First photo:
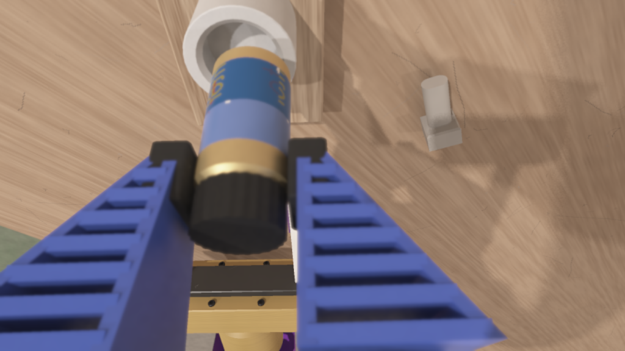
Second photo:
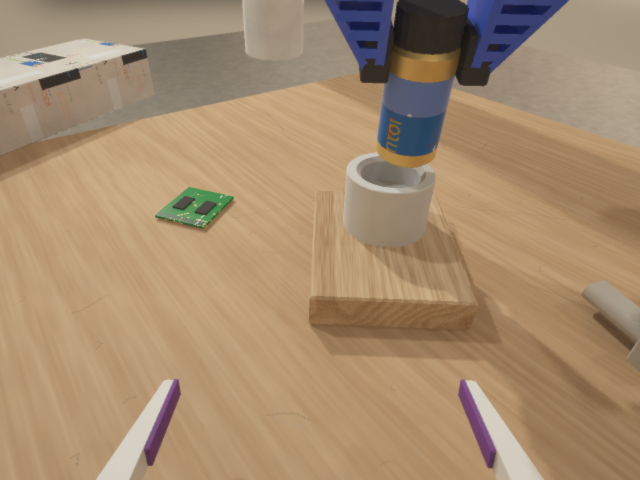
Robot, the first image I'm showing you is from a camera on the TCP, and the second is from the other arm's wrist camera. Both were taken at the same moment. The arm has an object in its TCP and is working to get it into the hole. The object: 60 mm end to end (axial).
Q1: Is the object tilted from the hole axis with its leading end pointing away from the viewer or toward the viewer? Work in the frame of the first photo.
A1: Toward
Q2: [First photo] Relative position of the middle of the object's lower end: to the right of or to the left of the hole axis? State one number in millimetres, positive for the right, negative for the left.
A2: 5
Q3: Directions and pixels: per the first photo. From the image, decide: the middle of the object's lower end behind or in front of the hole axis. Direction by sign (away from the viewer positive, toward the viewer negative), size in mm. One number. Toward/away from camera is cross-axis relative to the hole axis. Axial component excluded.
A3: -2
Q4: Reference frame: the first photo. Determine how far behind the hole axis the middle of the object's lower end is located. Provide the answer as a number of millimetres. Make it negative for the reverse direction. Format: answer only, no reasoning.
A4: -2
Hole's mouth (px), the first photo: (240, 61)
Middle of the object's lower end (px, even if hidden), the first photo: (252, 73)
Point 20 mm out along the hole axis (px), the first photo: (234, 96)
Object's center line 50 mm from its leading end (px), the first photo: (241, 203)
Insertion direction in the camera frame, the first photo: [-0.03, -0.76, 0.65]
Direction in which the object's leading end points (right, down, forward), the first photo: [-0.03, -0.84, 0.54]
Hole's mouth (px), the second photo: (390, 170)
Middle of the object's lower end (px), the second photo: (404, 153)
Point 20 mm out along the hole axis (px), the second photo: (396, 128)
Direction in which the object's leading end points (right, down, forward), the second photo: [-0.01, 0.72, 0.70]
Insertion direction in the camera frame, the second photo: [-0.02, 0.81, 0.59]
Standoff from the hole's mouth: 8 mm
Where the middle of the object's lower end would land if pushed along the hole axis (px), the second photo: (402, 170)
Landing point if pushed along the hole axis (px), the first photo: (254, 60)
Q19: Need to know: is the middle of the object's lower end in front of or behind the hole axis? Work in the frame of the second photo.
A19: Behind
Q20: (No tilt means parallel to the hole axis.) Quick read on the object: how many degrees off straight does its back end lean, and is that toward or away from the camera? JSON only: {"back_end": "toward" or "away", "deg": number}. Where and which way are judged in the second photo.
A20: {"back_end": "toward", "deg": 8}
